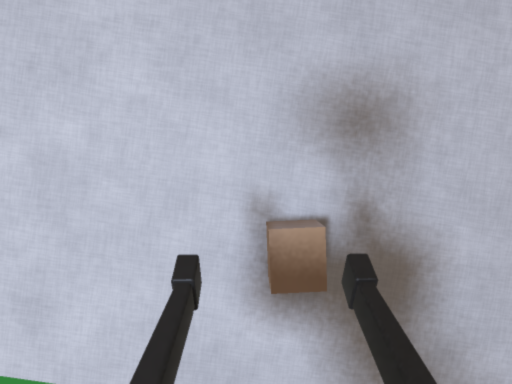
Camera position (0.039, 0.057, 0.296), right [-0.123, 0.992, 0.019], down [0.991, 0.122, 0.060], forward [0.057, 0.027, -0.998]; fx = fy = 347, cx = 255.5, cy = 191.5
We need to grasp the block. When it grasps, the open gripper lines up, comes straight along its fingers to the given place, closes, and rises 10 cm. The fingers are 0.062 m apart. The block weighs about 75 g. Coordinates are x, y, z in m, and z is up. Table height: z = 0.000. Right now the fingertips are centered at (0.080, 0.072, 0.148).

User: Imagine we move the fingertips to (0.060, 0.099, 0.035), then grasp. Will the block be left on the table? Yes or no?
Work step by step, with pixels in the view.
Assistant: Open fingertips: (260, 205) and (342, 205)
Their height above the table: 0.035 m
Way in: clear.
Between the pads: nothing. They close 0.003 m to the side of it.
Answer: Yes

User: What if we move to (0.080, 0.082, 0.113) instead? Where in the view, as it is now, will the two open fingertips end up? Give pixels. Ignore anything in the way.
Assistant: (228, 252) and (343, 252)

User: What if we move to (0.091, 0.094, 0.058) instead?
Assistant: (248, 251) and (337, 251)

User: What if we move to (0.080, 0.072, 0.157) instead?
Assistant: (197, 275) and (349, 274)

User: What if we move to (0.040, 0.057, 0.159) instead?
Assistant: (169, 172) and (327, 172)

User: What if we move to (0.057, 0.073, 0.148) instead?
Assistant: (208, 217) and (352, 217)

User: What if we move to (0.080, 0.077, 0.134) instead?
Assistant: (215, 261) and (345, 261)

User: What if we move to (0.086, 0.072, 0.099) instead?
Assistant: (211, 255) and (319, 254)

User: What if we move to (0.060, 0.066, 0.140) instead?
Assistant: (195, 219) and (332, 219)
